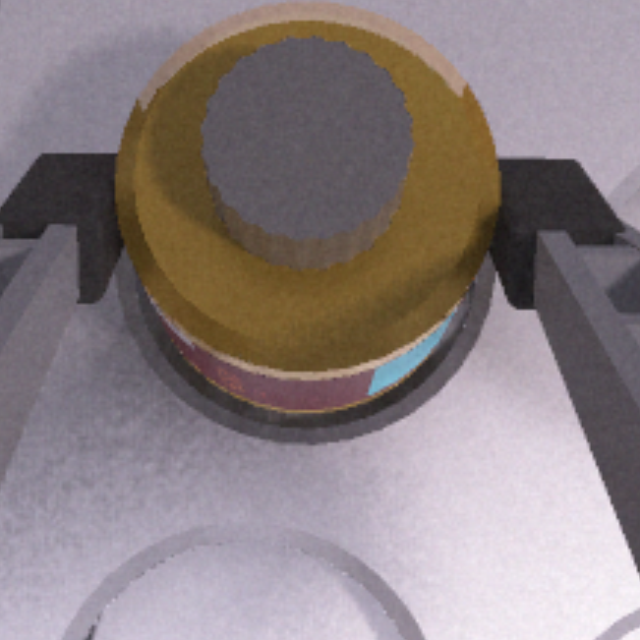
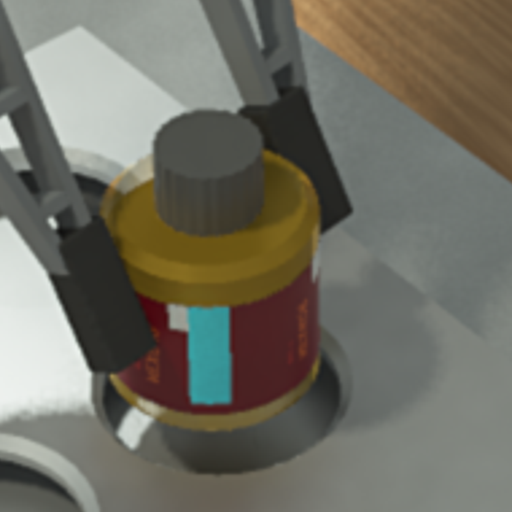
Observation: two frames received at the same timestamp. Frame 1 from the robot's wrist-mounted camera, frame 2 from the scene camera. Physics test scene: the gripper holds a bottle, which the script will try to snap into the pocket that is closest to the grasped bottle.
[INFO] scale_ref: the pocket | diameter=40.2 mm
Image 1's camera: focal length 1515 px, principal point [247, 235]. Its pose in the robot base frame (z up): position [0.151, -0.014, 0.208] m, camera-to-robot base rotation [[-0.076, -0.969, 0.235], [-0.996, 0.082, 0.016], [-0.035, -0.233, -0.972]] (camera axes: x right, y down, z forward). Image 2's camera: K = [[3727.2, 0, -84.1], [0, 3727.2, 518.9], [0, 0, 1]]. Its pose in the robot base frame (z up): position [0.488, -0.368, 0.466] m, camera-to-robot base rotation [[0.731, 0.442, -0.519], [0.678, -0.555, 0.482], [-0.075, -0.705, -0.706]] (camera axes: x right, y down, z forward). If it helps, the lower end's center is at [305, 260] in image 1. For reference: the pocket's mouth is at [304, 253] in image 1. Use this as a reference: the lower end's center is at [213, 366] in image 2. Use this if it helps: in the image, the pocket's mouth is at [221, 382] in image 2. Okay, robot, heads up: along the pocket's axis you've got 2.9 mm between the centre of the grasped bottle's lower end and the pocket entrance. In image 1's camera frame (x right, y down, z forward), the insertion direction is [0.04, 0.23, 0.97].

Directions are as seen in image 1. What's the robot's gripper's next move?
It's lined up and straight, so push it straight in.

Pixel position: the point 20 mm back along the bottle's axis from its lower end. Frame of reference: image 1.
[305, 218]

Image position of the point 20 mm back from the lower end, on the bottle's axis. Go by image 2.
[211, 276]

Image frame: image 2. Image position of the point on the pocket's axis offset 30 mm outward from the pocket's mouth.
[217, 248]

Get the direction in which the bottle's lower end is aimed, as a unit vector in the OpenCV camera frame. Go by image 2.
[0.08, 0.71, 0.70]

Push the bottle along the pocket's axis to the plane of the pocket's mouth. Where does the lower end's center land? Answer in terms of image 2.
[214, 379]

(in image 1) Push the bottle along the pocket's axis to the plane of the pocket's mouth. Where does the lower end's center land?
[305, 265]
